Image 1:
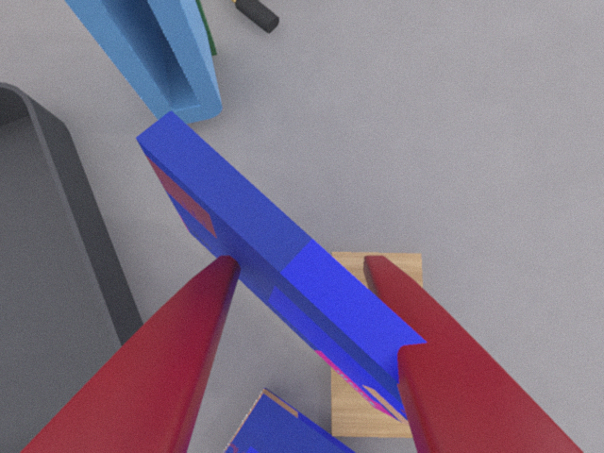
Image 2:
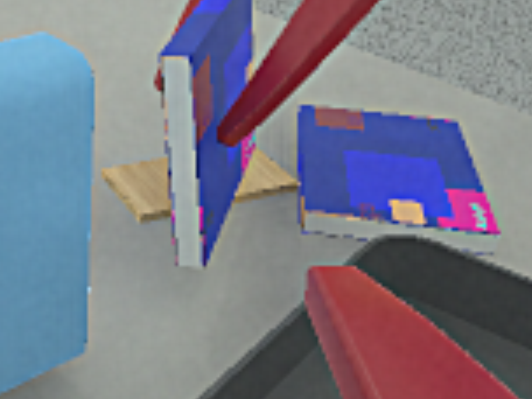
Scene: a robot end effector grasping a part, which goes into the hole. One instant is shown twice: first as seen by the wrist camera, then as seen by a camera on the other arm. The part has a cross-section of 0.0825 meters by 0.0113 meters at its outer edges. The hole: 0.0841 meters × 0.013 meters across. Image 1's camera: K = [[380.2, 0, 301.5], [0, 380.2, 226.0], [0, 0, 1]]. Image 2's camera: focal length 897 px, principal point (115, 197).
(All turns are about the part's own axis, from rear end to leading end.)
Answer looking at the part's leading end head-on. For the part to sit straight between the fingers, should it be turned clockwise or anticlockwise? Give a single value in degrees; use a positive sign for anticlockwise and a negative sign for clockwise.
-11
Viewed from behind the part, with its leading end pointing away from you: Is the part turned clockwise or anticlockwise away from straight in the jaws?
clockwise
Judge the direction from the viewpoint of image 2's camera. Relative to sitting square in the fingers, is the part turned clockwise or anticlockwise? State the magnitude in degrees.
11 deg anticlockwise
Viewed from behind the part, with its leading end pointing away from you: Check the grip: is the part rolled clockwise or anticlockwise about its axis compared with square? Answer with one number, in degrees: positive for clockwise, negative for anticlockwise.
+11
